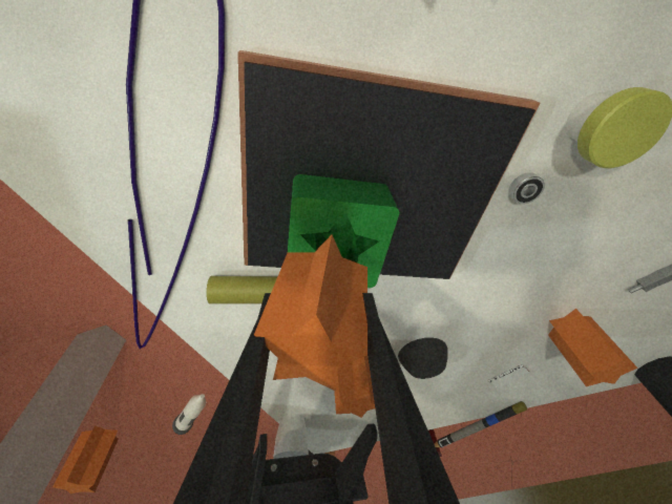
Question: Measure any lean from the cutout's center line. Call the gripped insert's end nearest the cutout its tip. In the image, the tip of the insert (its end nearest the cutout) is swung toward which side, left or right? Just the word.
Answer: right

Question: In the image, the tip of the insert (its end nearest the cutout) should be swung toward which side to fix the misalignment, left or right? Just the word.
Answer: left

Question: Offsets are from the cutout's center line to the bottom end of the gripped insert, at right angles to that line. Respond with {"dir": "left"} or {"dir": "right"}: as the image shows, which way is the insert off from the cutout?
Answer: {"dir": "left"}

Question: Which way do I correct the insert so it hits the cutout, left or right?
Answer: right

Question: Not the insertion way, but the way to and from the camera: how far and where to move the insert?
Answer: 2.5 mm farther from the camera

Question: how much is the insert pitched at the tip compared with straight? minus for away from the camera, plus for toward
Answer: -7°

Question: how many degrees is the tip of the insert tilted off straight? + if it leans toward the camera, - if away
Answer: -7°
